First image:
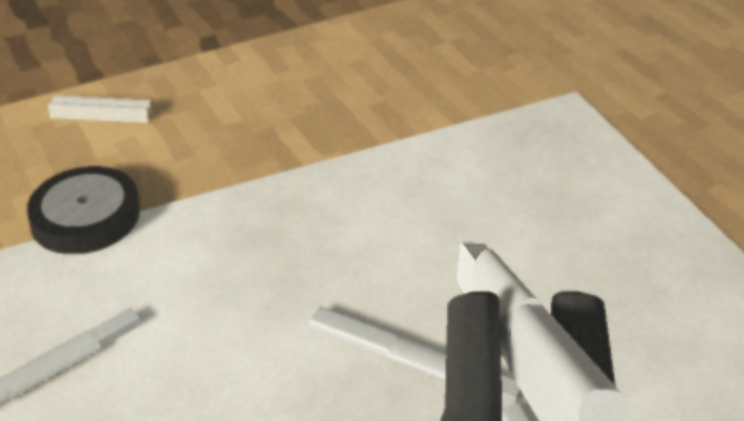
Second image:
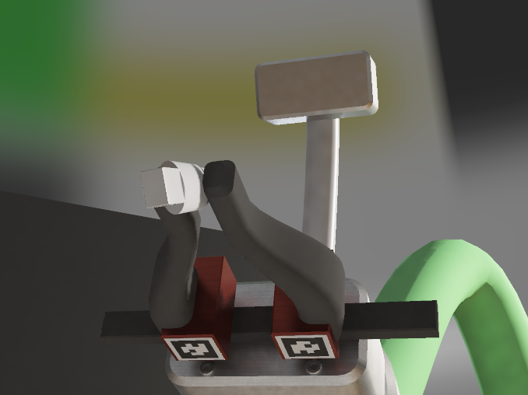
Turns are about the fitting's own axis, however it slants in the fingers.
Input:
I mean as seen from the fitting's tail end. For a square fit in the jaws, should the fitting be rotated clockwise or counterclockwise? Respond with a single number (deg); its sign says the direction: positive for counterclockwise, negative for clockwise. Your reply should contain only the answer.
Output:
+5.7
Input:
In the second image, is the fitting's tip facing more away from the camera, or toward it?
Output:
Toward
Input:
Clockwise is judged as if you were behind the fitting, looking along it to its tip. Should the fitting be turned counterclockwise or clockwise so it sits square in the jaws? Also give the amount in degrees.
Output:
Counterclockwise, 5.7 degrees
